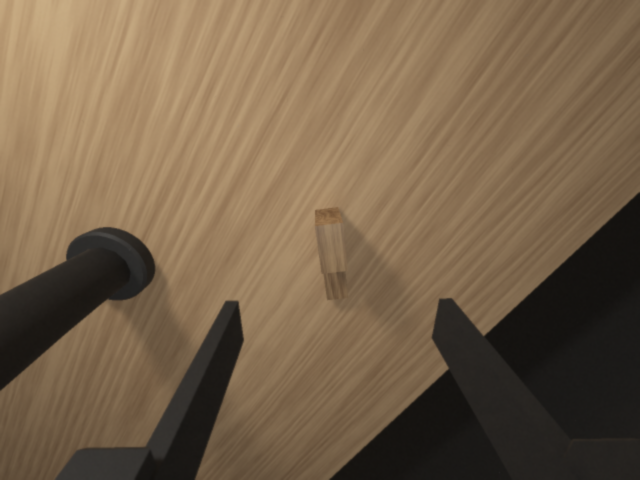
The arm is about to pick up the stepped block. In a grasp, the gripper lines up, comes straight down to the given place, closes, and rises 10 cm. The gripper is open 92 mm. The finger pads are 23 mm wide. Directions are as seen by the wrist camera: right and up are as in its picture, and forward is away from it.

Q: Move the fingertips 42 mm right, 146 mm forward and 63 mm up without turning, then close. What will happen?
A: A finger hits the stepped block on the way in.

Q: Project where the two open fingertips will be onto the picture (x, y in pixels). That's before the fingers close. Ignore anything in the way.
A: (324, 216) and (413, 215)

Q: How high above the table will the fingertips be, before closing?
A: 33 mm
